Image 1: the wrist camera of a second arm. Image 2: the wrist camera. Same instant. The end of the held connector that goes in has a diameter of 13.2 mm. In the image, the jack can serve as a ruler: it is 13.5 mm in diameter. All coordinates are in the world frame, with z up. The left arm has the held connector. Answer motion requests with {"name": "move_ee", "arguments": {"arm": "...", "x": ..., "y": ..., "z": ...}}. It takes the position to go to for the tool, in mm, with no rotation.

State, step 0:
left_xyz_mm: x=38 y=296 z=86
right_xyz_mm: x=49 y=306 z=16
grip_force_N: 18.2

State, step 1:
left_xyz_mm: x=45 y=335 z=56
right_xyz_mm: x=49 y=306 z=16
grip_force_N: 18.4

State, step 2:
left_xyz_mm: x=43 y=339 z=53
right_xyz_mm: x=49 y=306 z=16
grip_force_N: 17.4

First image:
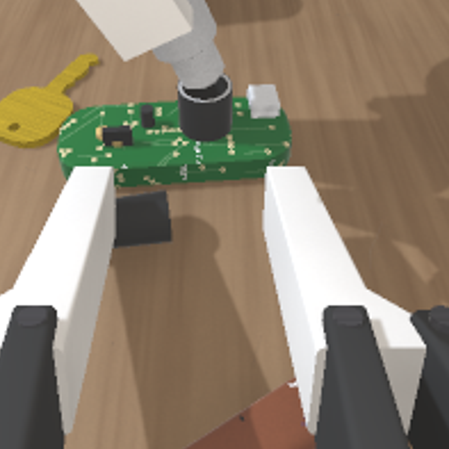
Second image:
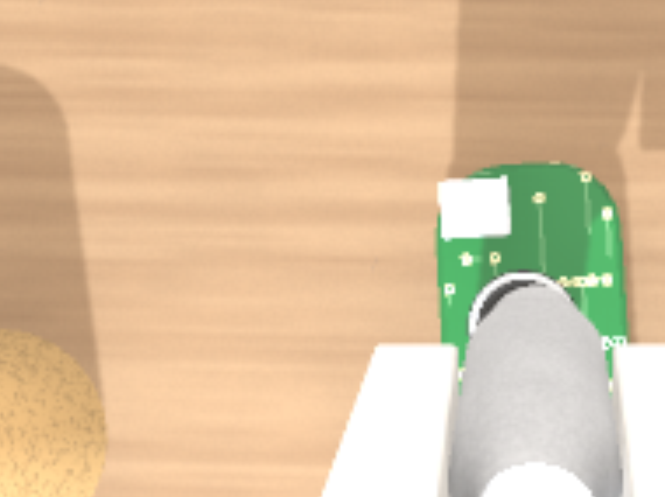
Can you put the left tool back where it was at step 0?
{"name": "move_ee", "arguments": {"arm": "left", "x": 38, "y": 296, "z": 86}}

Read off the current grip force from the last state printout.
17.4 N
